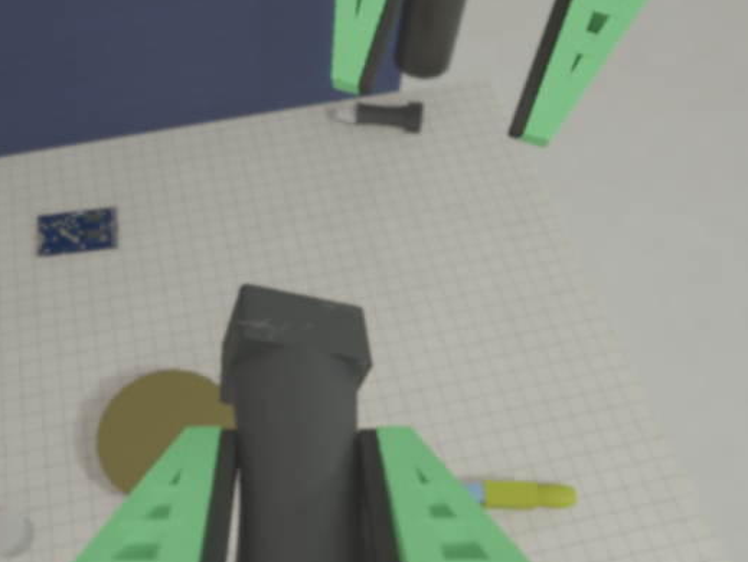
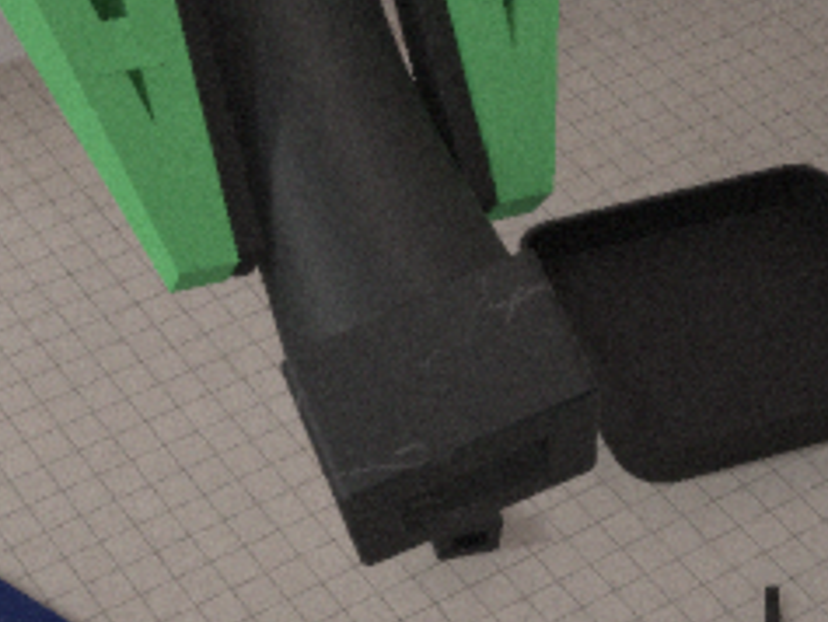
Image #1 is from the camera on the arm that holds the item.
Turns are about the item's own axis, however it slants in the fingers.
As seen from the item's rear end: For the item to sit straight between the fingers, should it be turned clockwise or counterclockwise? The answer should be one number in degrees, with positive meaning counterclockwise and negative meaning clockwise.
18
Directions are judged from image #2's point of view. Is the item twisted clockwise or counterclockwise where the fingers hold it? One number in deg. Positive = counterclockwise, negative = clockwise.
18
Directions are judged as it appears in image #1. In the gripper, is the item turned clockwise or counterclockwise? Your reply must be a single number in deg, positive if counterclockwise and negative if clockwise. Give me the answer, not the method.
-18
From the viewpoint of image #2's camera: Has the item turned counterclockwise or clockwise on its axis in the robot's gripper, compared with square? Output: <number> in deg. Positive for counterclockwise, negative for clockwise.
18
